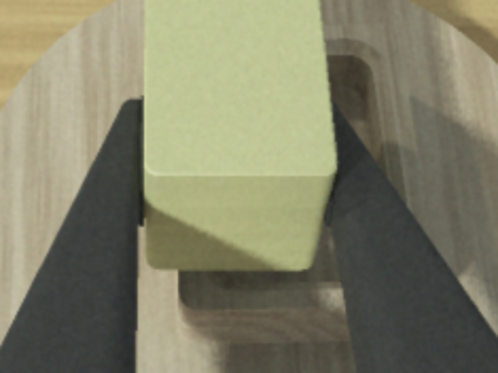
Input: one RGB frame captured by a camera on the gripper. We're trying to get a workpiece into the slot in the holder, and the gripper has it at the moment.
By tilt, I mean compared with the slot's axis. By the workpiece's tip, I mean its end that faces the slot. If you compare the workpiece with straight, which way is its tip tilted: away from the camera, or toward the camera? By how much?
Toward the camera, 4 degrees
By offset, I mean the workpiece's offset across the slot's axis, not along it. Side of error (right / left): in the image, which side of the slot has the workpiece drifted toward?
Left
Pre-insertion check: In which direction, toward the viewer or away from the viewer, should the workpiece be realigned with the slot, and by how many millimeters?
Away from the viewer, 5 mm
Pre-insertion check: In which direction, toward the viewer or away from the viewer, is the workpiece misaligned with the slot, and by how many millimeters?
Toward the viewer, 5 mm
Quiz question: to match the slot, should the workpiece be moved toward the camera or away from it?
Away from it
